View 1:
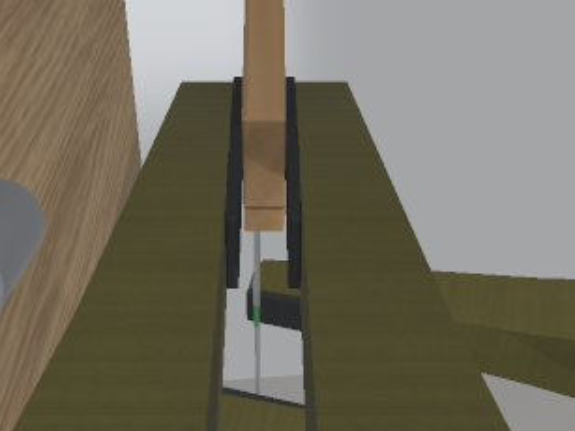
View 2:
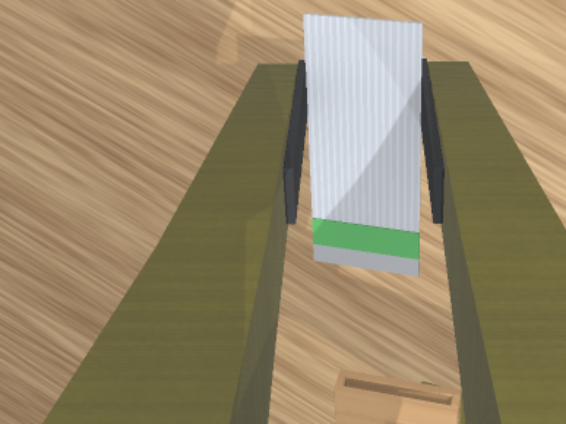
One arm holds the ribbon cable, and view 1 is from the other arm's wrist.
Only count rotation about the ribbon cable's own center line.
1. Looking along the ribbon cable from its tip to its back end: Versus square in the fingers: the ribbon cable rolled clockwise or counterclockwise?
Counterclockwise

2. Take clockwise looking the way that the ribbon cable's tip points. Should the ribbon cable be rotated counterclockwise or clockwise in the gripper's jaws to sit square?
Counterclockwise

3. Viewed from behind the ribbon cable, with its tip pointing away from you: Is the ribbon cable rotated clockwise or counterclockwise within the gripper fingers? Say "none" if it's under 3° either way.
Clockwise

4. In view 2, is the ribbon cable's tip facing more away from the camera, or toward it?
Away

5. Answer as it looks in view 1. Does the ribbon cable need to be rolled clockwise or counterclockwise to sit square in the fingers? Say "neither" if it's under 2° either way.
Clockwise
